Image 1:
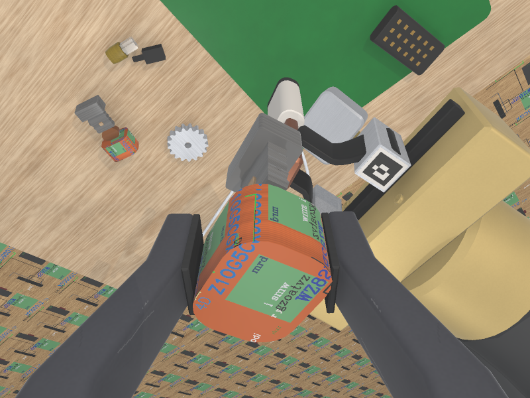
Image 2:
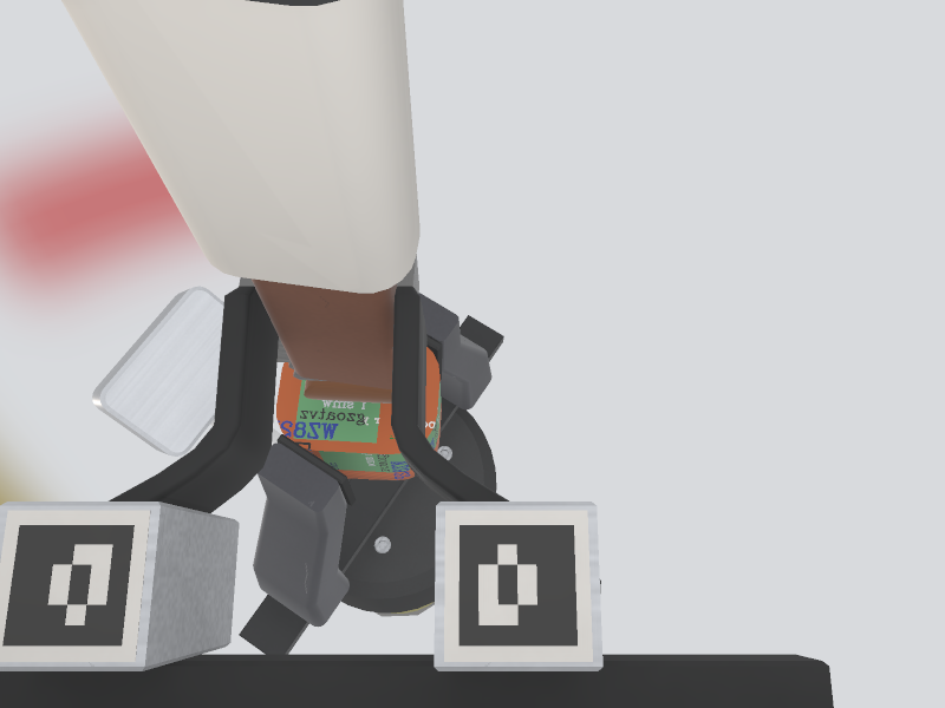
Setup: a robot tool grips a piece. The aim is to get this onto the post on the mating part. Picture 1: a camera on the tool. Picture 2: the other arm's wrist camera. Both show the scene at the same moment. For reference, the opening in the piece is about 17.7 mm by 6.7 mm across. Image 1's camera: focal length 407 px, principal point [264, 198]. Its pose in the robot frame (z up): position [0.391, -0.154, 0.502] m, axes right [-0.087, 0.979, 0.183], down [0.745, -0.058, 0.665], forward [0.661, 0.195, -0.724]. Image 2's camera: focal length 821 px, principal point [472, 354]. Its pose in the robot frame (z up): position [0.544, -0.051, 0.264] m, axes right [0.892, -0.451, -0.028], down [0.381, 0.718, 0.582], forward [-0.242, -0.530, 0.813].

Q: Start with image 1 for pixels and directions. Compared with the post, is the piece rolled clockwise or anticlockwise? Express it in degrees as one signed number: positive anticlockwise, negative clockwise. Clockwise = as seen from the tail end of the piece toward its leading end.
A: -5
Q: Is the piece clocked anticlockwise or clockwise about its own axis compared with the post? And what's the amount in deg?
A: 5° clockwise
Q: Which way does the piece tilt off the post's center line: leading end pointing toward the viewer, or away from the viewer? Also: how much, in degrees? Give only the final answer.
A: 0°
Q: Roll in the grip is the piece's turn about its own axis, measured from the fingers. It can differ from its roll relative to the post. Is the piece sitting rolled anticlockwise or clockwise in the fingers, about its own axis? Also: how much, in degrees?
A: 30° clockwise
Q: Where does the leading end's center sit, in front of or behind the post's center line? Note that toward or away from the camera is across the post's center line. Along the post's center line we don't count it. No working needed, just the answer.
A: in front
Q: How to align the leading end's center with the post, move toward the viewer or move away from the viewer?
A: away
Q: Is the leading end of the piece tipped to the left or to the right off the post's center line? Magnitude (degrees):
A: 0°
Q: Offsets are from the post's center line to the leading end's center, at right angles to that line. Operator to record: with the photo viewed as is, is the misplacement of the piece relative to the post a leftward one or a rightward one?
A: Leftward
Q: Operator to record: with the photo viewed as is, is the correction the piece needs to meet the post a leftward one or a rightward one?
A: Rightward
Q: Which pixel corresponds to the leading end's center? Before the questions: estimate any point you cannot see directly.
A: [263, 151]
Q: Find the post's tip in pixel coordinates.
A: [288, 175]
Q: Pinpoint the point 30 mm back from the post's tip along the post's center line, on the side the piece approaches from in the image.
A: [292, 220]
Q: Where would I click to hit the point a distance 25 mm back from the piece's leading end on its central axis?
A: [262, 186]
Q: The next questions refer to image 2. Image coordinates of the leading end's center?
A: [326, 284]
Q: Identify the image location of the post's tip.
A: [352, 368]
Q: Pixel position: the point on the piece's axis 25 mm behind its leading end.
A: [344, 344]
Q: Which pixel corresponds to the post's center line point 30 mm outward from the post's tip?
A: [370, 427]
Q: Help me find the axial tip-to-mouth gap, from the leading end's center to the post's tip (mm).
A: 2.8
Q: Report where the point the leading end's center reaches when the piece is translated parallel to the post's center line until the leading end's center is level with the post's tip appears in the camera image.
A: [323, 276]
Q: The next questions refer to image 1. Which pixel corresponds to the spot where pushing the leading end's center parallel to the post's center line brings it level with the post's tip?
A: [263, 147]
